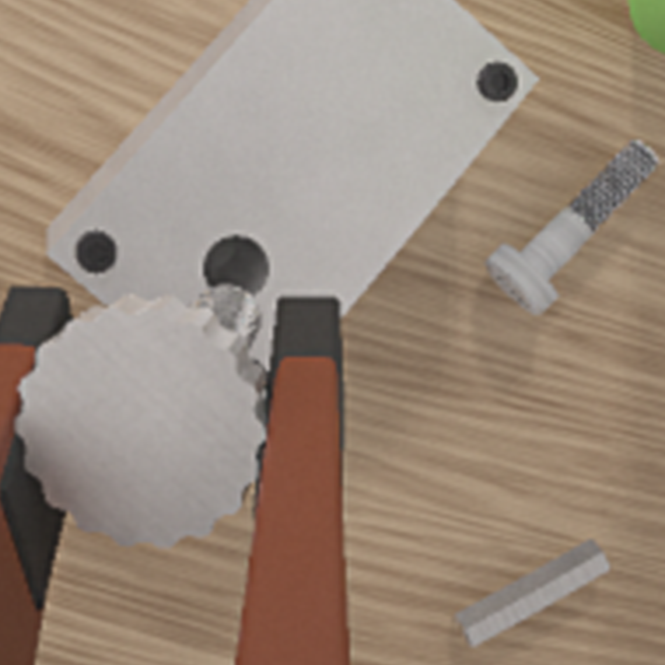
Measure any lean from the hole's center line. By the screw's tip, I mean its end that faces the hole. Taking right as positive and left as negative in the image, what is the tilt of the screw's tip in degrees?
15°
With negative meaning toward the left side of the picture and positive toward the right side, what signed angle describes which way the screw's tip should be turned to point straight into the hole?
-15°
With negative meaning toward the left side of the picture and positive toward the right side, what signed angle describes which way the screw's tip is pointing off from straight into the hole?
+15°
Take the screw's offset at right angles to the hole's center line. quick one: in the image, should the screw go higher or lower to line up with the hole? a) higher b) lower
a
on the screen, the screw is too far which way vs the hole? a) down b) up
a
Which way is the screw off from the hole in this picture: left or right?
left
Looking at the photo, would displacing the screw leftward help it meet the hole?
No
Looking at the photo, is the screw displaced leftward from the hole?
Yes
